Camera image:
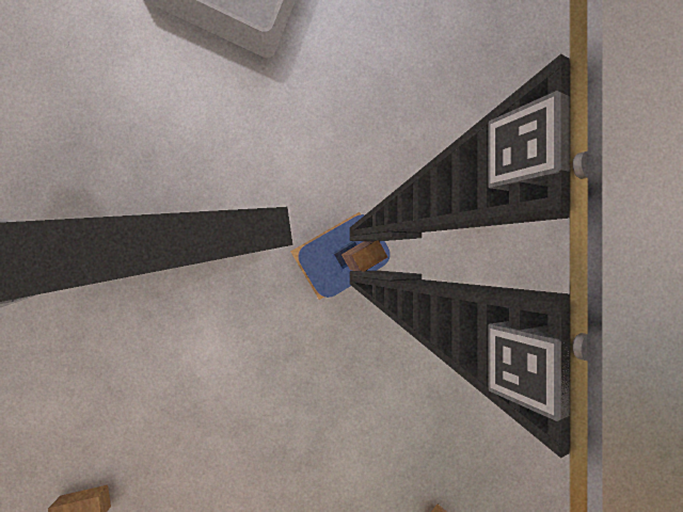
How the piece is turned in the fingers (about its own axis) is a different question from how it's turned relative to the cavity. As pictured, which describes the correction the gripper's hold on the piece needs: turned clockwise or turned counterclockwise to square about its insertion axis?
It needs to be turned clockwise.
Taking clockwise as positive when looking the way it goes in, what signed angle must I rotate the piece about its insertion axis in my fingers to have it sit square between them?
30°
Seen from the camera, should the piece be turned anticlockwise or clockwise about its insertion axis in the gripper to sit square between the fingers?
Clockwise
